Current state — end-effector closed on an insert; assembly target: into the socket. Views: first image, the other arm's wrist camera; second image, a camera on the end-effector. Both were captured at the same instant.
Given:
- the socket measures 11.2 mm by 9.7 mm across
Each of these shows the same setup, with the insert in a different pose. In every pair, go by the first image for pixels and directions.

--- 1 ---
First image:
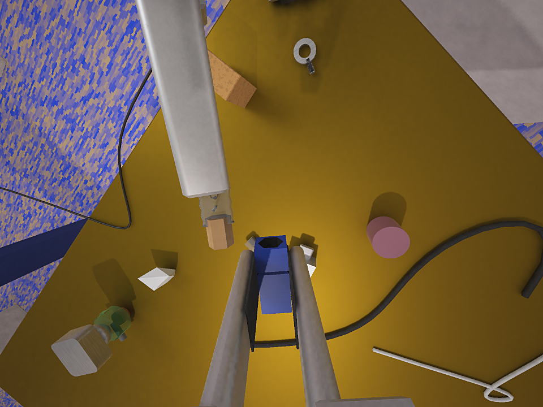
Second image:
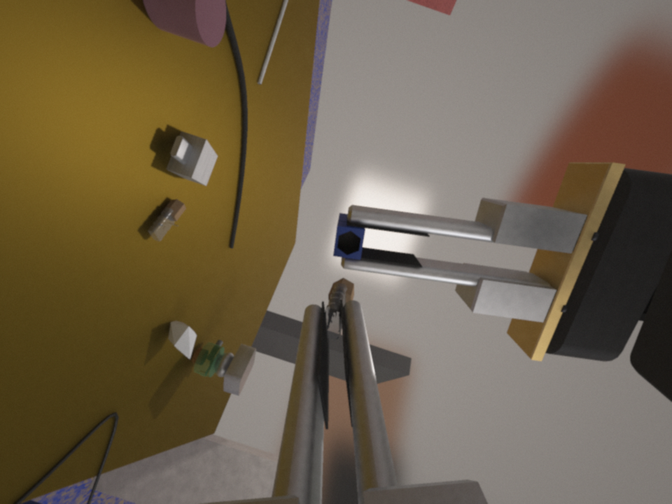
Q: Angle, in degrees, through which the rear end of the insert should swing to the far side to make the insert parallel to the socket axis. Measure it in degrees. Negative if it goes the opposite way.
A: -6

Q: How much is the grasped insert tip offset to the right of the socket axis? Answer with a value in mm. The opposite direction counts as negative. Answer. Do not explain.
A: -21

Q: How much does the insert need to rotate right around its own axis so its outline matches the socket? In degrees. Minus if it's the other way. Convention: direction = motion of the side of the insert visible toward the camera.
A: -9
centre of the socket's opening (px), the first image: [270, 242]
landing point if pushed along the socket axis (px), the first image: [222, 246]

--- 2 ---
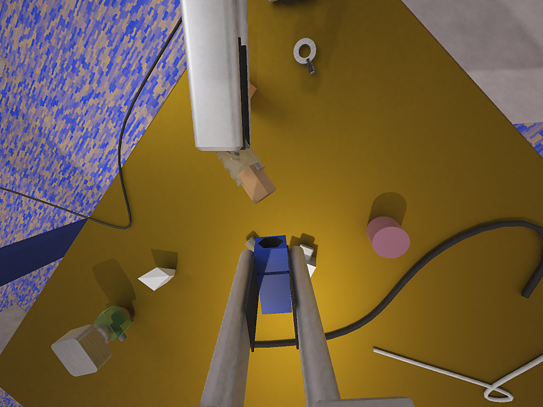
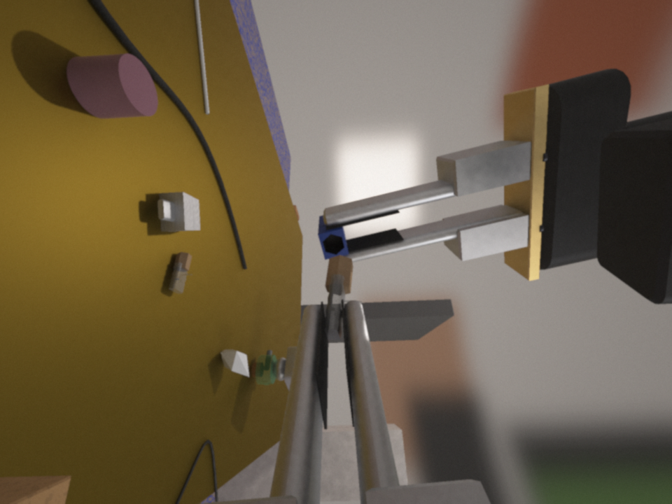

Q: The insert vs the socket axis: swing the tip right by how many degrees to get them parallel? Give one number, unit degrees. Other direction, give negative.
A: -29

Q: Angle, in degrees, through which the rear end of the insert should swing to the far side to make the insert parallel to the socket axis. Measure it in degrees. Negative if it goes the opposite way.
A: -20

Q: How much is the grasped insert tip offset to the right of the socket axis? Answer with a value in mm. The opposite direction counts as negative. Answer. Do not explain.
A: 0

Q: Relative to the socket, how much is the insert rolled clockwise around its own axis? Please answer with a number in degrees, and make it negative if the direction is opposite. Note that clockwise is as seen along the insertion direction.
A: 7
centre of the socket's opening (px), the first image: [270, 242]
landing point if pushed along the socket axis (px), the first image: [270, 245]

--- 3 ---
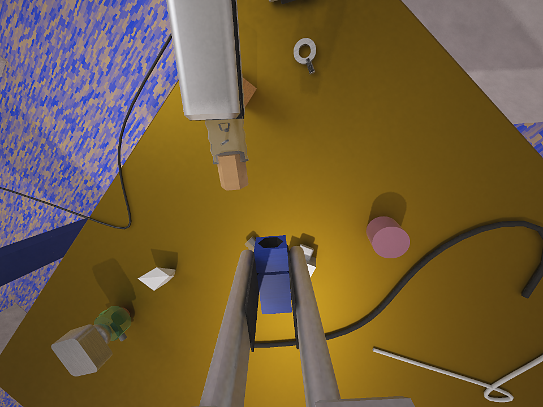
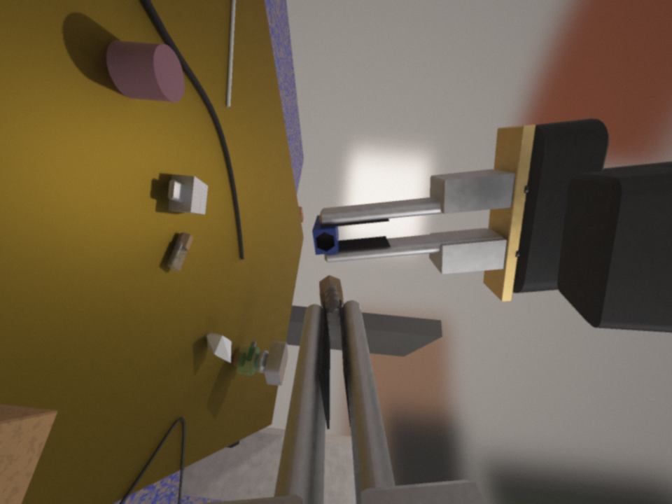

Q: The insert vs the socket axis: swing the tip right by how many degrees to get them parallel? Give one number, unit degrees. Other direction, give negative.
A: -1

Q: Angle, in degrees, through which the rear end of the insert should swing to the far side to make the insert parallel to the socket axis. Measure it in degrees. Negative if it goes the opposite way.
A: 5

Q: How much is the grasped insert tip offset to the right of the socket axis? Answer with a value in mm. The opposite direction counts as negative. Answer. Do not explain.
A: -12

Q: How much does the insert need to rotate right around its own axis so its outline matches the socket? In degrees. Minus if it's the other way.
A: 1
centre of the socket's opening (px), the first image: [270, 242]
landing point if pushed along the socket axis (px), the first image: [243, 246]
